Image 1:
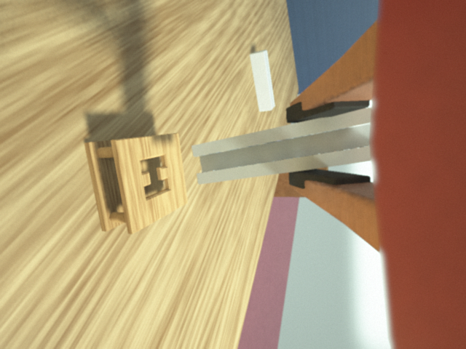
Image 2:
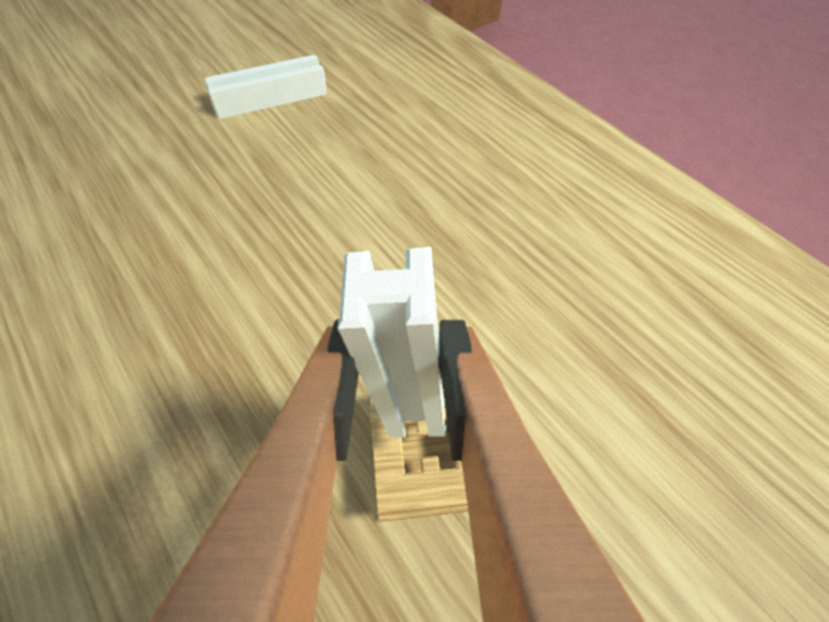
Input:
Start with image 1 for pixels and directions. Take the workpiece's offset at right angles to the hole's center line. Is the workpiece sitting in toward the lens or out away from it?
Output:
out

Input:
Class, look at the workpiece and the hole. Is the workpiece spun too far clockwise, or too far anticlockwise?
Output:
clockwise

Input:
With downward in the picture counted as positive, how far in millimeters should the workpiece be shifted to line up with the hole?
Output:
+5.1 mm

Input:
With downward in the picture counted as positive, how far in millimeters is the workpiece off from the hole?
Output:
-5.1 mm

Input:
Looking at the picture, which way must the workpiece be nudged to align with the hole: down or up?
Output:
Down

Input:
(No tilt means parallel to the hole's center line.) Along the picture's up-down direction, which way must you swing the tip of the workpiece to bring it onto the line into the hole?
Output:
Upward

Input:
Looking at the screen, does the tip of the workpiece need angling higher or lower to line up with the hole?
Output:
Higher
